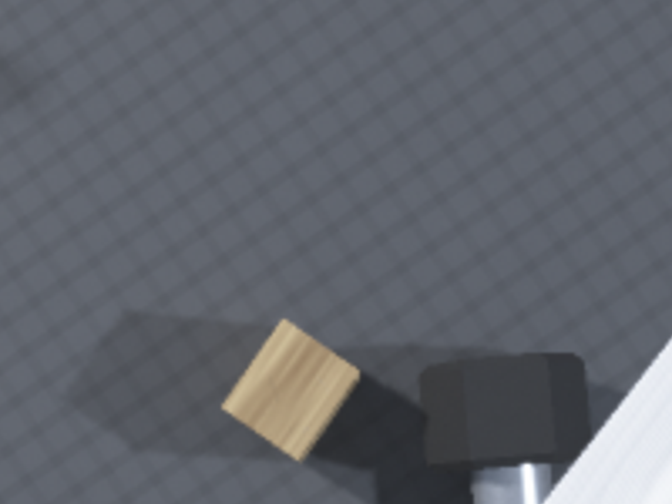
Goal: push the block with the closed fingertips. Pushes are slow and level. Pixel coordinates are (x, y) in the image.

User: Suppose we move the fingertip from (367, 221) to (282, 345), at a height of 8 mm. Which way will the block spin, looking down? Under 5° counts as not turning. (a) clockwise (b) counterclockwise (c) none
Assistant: b
